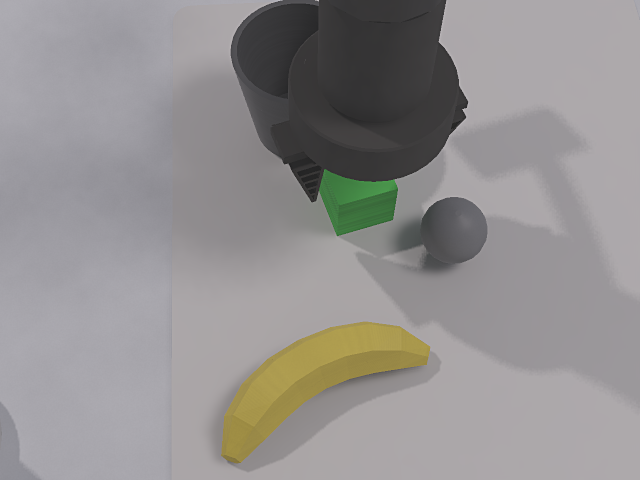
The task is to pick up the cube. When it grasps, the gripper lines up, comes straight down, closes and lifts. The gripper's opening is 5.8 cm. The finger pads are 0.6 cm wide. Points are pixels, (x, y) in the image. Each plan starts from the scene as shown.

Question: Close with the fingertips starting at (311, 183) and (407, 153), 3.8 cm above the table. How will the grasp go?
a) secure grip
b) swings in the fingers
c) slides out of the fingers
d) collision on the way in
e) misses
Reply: e

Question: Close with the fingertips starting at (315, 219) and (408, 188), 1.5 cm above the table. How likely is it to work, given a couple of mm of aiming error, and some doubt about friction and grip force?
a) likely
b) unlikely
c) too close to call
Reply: a

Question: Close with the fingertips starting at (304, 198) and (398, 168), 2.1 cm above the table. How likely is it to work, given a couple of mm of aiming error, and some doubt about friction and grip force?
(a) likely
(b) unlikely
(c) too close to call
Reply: a
